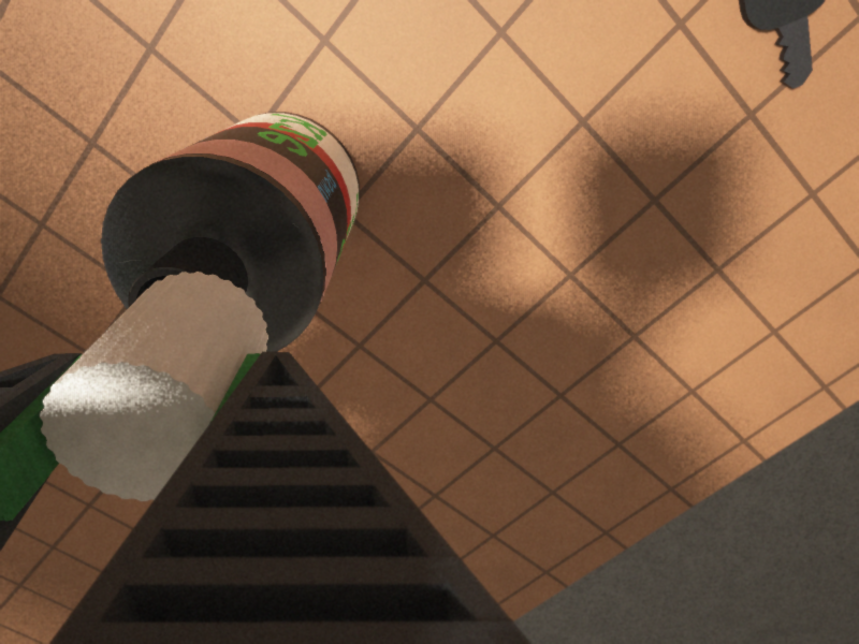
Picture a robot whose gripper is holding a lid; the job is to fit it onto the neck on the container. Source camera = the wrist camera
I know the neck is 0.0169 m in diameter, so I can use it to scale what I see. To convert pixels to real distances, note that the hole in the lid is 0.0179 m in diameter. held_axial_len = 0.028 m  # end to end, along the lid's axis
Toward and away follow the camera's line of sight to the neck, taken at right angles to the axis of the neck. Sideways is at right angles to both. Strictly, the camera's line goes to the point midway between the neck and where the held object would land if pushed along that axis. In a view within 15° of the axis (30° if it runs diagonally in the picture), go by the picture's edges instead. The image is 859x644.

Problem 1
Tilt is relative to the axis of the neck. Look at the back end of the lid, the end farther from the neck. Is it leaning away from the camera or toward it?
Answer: Toward it
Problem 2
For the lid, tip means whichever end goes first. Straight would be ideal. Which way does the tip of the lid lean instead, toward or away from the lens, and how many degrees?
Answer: Away from the lens, 3°
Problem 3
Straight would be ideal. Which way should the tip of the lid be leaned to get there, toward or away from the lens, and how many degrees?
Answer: Toward the lens, 3°
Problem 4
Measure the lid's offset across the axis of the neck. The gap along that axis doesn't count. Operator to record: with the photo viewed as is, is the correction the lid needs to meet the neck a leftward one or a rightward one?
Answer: Leftward
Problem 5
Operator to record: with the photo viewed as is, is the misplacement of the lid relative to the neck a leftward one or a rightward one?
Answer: Rightward
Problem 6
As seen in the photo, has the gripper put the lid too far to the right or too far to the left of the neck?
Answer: It has put it too far to the right.
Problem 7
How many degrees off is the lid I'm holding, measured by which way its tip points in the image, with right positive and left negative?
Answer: -2°
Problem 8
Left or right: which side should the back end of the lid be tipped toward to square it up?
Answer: Left
